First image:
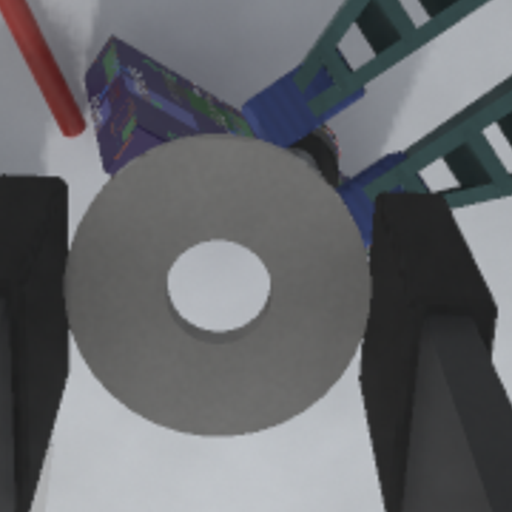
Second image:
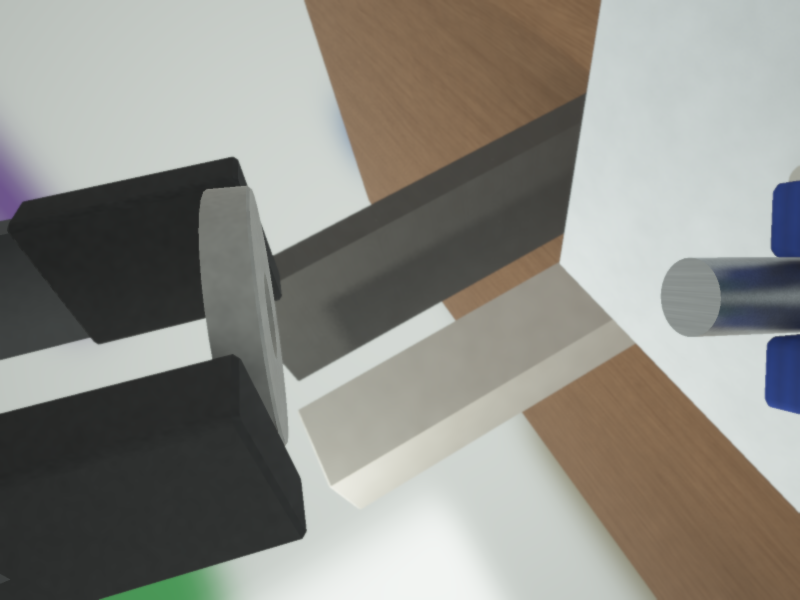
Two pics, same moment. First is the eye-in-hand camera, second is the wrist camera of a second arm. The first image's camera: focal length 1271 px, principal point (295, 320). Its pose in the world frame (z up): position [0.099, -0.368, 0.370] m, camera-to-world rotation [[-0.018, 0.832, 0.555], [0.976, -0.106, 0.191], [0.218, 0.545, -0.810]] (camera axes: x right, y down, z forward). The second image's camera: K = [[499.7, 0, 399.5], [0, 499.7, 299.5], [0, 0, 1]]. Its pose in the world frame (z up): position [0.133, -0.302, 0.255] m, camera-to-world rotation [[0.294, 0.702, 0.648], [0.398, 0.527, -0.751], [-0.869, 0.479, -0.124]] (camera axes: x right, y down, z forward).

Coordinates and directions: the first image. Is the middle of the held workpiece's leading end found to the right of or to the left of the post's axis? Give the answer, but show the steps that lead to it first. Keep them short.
Leading end at (219, 281), post at (281, 195)
Gap along the axis ≈ 51.2 mm
Pushed straight on, it lands at (252, 227)
Its miss has a component of 29.2 px to the left
Scale that way ≈ 7.09 px/mm
Offset = 29.2 / 7.09 = 4.1 mm
Answer: Left
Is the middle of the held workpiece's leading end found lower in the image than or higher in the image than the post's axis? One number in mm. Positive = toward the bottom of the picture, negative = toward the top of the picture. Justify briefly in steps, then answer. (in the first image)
Leading end at (219, 281), post at (281, 195)
Gap along the axis ≈ 51.2 mm
Pushed straight on, it lands at (252, 227)
Its miss has a component of 31.5 px toward the bottom of the picture
Scale that way ≈ 7.09 px/mm
Offset = 31.5 / 7.09 = 4.4 mm
Answer: 4.4
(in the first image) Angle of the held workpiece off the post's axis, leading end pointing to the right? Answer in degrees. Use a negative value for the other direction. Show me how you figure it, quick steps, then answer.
Leading end at (219, 281)
10 mm back along its center line: (218, 306)
If it were straight, that would be at (209, 297)
The difference has a component of 8.6 px to the right
At about 10.61 px/mm, that's 8.6 / 10.61 = 0.8 mm
Its back end leans asin(0.8 / 10) = 5° that way, so its leading end points to the left
Answer: -5
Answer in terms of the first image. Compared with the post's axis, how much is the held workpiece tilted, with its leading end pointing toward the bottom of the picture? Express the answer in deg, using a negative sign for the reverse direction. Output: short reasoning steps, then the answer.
Leading end at (219, 281)
10 mm back along its center line: (218, 306)
If it were straight, that would be at (209, 297)
The difference has a component of 8.6 px toward the bottom of the picture
At about 10.49 px/mm, that's 8.6 / 10.49 = 0.8 mm
Its back end leans asin(0.8 / 10) = 5° that way, so its leading end points toward the top of the picture
Answer: -5
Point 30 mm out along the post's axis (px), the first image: (270, 217)
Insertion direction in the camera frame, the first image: [0.03, -0.18, 0.98]
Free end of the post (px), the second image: (688, 297)
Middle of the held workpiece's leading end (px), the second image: (270, 315)
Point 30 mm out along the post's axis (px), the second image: (458, 303)
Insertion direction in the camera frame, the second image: [0.98, -0.02, 0.19]
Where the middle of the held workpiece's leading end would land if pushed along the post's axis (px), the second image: (655, 305)
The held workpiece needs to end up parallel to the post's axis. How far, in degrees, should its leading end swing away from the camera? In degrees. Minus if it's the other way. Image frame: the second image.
-1
